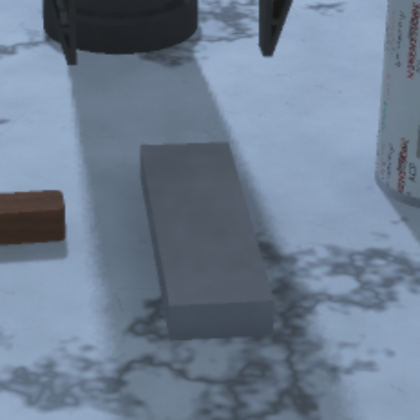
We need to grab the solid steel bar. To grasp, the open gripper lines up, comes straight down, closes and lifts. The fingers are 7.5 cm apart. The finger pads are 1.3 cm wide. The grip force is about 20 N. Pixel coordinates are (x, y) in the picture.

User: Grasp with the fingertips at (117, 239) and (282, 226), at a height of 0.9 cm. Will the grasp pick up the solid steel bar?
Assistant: Yes.
